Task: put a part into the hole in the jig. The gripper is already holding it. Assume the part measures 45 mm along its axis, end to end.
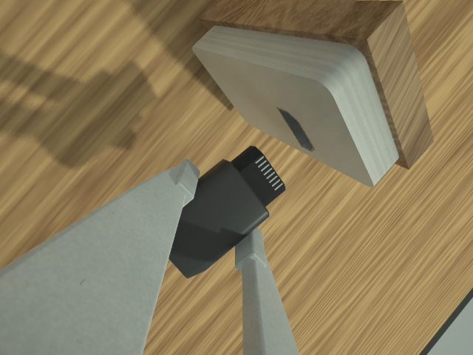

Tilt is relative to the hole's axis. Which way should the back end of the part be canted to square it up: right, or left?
It should be canted right.
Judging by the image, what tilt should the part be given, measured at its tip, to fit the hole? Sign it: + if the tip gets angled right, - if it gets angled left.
-7.2°
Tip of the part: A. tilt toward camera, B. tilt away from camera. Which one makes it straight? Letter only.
A
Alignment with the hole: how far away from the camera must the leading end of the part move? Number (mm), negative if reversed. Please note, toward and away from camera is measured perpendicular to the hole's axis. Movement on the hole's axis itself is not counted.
-0.9
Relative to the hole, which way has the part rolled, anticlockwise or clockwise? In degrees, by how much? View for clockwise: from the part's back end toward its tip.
23.0 deg anticlockwise
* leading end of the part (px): [270, 168]
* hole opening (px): [298, 131]
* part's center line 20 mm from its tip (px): [225, 204]
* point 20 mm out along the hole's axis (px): [259, 173]
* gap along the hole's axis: 15.9 mm
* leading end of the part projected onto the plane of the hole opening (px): [300, 135]
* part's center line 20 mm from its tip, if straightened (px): [230, 210]
